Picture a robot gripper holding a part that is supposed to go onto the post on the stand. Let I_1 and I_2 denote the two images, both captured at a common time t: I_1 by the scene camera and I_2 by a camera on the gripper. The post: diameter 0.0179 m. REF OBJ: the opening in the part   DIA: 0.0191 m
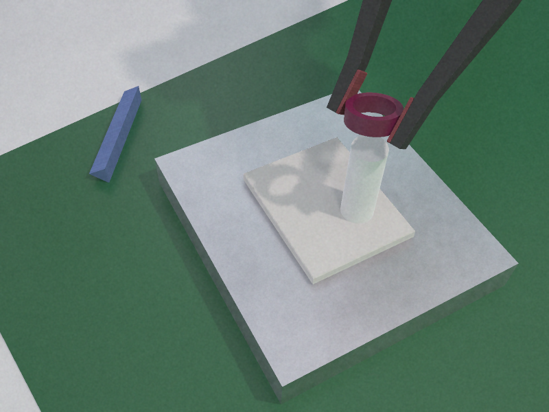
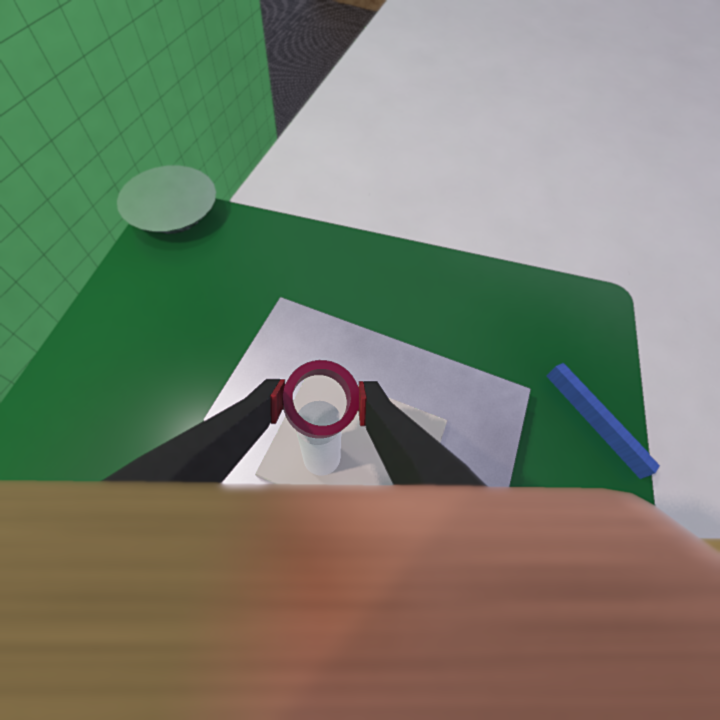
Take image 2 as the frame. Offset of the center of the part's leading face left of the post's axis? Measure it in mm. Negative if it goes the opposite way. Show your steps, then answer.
Bottom at (319, 401), post at (318, 422)
Gap along the axis ≈ 16.8 mm
Pushed straight on, it lands at (320, 418)
Its miss has a component of 2.8 px right
Scale that way ≈ 2.62 px/mm
Offset = 2.8 / 2.62 = 1.1 mm
=> -1.1
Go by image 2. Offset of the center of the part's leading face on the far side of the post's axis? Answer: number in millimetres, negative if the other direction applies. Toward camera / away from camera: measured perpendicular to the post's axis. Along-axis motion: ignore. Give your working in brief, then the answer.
Image 2: bottom at (319, 401), post at (318, 422)
Image 1: bottom at (372, 122), post at (370, 147)
Let g be the gap along the axis, d the offset away from image 2's camera, and s the offset to the right in image 2
s ≈ 1.1 mm
In image 2 it looks 7.0 mm out along the axis: 0.34 g + 0.94 d - 0.01 s = 7.0
In image 1 it looks 11.1 mm out along the axis: 0.7 g - 0.68 d + 0.22 s = 11.1
Solving: g = 16.8 mm, d = 1.4 mm
=> 1.4
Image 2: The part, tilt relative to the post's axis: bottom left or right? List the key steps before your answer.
Bottom at (319, 401)
10 mm back along its center line: (322, 395)
If it were straight, that would be at (318, 389)
The difference has a component of 3.8 px right
At about 3.07 px/mm, that's 3.8 / 3.07 = 1.2 mm
Its top leans asin(1.2 / 10) = 7° that way, so its bottom points left
=> left
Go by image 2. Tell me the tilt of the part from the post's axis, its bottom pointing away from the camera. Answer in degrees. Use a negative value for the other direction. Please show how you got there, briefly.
Bottom at (319, 401)
10 mm back along its center line: (322, 395)
If it were straight, that would be at (318, 389)
The difference has a component of 5.9 px closer to the camera
At about 2.8 px/mm, that's 5.9 / 2.8 = 2.1 mm
Its top leans asin(2.1 / 10) = 12° that way, so its bottom points farther from the camera
=> 12
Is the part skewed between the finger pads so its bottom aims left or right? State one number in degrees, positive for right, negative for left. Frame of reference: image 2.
-9
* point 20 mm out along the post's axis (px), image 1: (376, 116)
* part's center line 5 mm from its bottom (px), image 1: (373, 113)
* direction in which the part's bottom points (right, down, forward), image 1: [-0.02, 0.79, 0.62]
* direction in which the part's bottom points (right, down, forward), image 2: [-0.20, 0.29, 0.94]
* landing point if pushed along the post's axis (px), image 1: (366, 148)
